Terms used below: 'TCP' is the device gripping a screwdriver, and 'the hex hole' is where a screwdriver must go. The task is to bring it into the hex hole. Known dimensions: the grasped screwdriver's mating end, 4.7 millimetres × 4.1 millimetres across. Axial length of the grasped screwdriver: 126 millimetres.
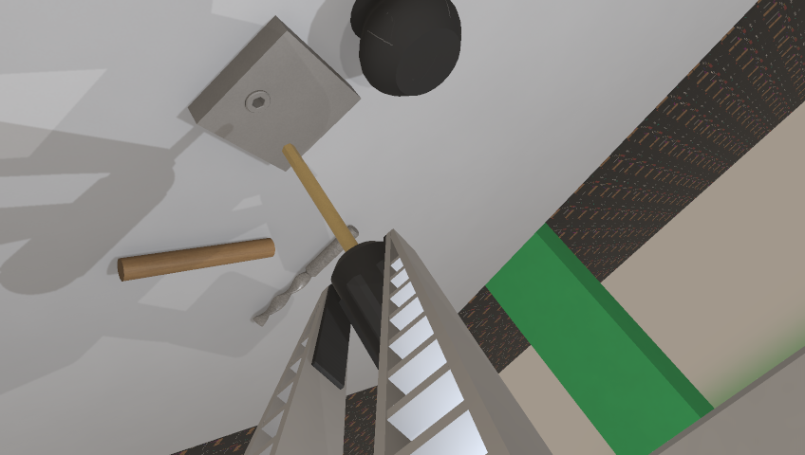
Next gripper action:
It's lined up and straight, so guide it straight in.
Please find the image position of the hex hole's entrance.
x=258, y=103
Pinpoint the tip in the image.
x=287, y=147
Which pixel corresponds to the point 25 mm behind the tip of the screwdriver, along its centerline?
x=319, y=197
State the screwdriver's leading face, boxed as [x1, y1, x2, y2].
[281, 142, 293, 152]
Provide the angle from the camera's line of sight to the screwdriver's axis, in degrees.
49
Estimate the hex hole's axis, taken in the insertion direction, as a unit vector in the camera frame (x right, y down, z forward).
[-0.52, -0.72, 0.46]
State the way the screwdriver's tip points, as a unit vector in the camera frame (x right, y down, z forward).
[-0.52, -0.72, 0.46]
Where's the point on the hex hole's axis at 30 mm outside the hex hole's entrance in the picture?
x=293, y=156
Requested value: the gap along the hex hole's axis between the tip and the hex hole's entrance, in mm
25.6
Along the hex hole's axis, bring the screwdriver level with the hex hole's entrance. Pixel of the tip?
x=258, y=103
